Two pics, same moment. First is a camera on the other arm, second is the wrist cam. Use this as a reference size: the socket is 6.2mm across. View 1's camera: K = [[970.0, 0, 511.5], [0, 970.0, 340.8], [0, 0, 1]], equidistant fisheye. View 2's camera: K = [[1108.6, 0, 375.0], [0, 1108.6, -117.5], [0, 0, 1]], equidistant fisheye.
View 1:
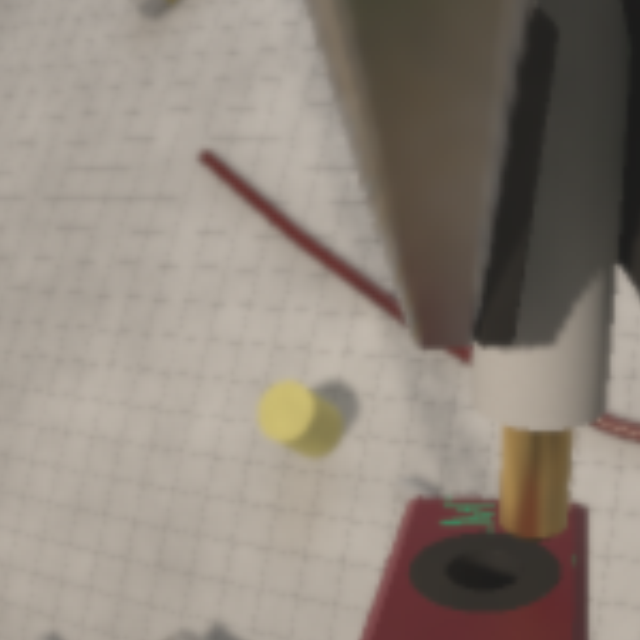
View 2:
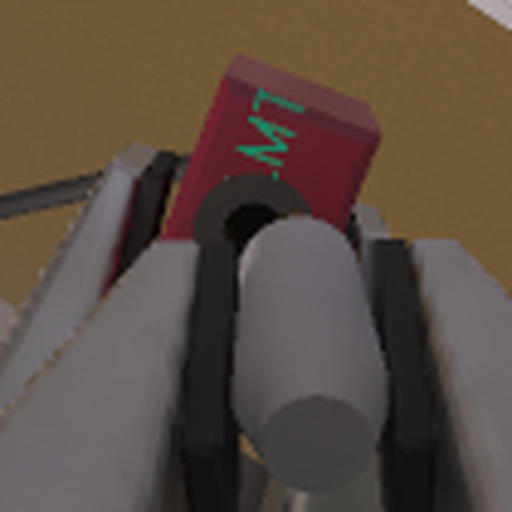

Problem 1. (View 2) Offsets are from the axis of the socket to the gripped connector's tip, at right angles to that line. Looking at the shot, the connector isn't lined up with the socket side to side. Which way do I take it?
Left

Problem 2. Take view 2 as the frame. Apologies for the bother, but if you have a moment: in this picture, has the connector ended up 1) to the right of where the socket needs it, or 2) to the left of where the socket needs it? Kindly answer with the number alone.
1

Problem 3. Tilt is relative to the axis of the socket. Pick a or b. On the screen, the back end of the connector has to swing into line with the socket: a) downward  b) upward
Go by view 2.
b

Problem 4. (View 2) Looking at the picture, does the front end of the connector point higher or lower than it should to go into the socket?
higher
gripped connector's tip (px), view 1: (532,529)
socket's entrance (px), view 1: (484,570)
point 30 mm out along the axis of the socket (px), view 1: (480,192)
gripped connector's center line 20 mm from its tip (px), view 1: (545,287)
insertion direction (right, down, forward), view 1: [0.00, 0.95, 0.31]
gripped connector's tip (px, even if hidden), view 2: (295,237)
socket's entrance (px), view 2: (254,232)
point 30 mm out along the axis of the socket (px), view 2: (237,333)
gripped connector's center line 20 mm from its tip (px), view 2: (302,307)
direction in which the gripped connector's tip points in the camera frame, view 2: [-0.10, 0.03, 0.99]
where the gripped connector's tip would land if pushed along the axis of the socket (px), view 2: (295,230)
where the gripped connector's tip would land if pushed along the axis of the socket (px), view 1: (532,560)
